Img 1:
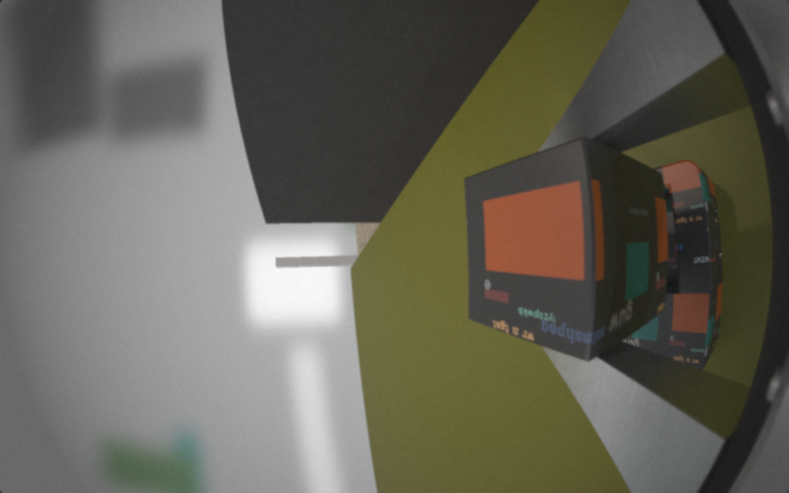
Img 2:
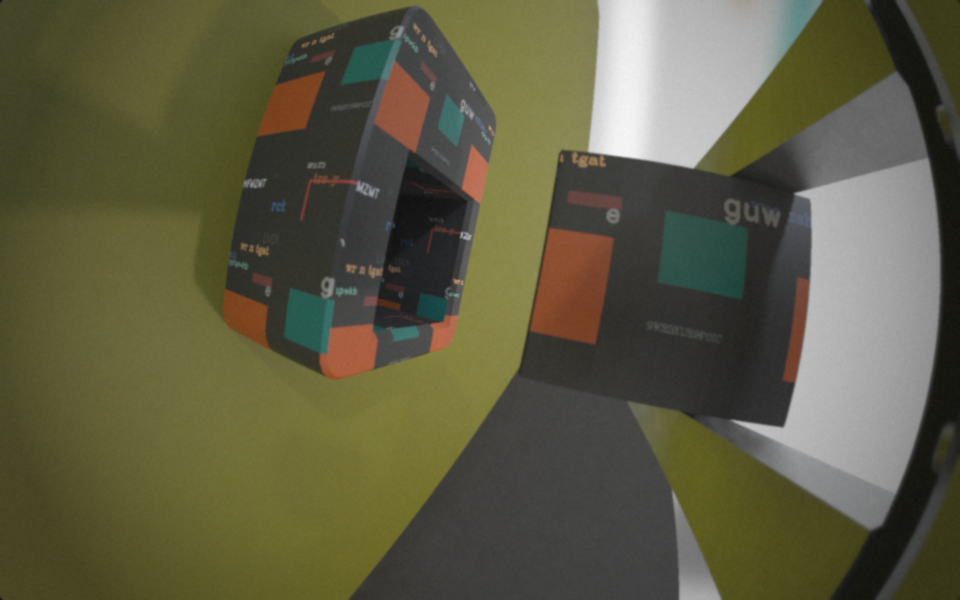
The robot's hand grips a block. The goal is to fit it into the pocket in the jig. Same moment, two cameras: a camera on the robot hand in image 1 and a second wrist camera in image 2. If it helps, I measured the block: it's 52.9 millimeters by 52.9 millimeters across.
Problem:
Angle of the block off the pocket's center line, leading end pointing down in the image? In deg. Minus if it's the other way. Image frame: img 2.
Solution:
1

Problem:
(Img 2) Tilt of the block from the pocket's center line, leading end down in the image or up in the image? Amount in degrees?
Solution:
down, 1°

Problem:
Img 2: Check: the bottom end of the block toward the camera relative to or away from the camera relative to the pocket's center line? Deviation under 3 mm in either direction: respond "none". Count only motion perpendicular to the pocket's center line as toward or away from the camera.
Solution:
toward

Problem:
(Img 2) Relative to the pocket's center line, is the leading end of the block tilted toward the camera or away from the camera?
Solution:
away

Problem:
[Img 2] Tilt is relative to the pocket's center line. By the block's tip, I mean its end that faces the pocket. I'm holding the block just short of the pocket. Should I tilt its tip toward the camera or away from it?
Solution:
Toward the camera.

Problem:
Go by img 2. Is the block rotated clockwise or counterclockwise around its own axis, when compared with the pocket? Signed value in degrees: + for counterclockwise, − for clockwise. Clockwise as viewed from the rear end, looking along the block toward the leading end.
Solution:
-4
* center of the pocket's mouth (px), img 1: [634, 242]
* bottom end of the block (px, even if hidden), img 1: [614, 242]
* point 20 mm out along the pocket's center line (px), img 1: [620, 243]
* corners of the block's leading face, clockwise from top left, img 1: [567, 191], [661, 176], [663, 307], [570, 294]
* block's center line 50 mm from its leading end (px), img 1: [548, 247]
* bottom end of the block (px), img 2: [555, 275]
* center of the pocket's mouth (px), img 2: [432, 254]
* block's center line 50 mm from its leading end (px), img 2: [720, 306]
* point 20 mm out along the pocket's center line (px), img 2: [484, 264]
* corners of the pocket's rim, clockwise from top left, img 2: [411, 156], [472, 201], [448, 323], [375, 333]
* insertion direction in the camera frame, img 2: [-0.93, -0.21, 0.31]
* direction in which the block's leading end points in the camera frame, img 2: [-0.92, -0.18, 0.34]
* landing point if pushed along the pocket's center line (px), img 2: [418, 249]
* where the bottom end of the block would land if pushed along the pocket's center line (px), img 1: [649, 241]
